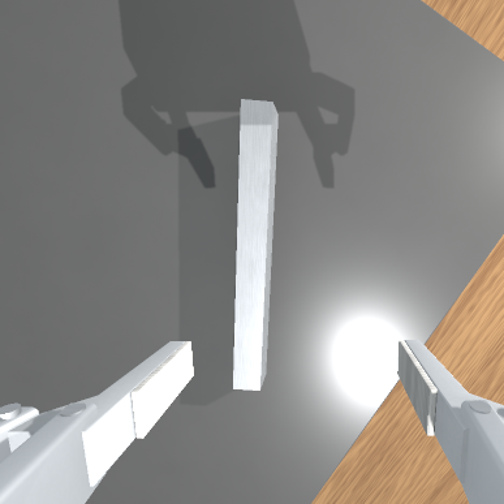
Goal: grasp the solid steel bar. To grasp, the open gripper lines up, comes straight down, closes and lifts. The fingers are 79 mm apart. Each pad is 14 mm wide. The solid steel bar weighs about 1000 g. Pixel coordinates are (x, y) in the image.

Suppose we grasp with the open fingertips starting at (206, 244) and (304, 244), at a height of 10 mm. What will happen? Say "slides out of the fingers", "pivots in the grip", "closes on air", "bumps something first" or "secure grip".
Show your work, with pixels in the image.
Way in: clear.
The fingers overlap it by 18 mm from their tips.
Width at the pads: 23 mm
Once gripped, the pads press on it about 5° from head-on.
Weight: about 1000 g
Center of mass: (255, 254), 8 mm horizontally from the middle of where it's gripped
The pads can hold that.
Answer: secure grip
